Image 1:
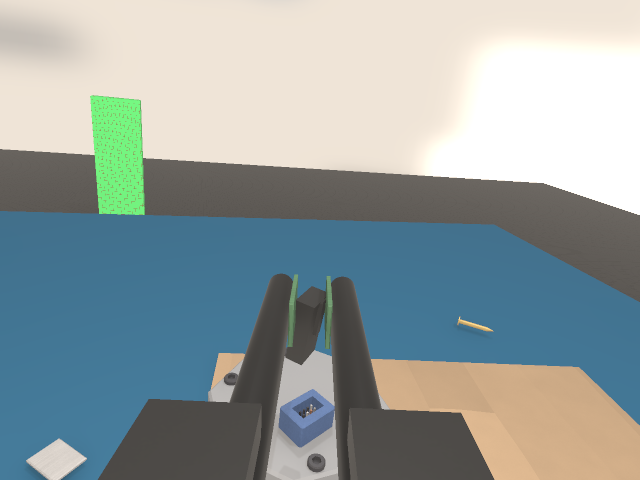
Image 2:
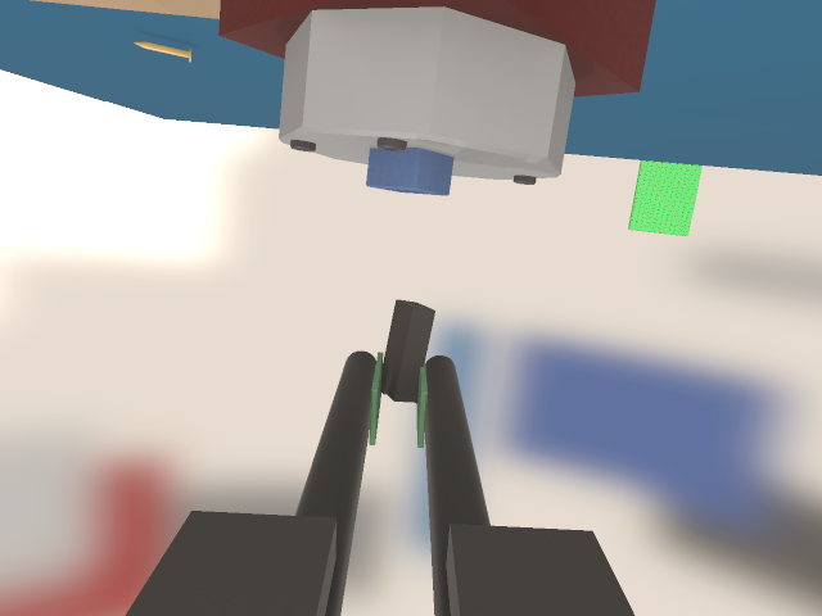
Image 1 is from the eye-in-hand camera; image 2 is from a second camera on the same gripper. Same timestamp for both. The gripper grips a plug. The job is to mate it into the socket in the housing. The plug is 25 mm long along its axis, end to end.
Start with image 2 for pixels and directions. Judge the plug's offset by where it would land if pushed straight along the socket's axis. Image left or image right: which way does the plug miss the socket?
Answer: Image right
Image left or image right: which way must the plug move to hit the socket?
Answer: Image left
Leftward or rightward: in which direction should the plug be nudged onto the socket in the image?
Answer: Leftward
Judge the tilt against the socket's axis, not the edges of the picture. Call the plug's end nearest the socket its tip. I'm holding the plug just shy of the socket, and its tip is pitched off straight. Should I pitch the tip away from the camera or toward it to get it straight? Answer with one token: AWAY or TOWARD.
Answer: TOWARD
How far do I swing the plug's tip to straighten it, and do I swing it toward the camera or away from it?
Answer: 2°, toward the camera
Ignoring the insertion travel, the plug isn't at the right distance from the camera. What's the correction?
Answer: Move it farther from the camera.
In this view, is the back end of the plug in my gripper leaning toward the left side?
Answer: Yes
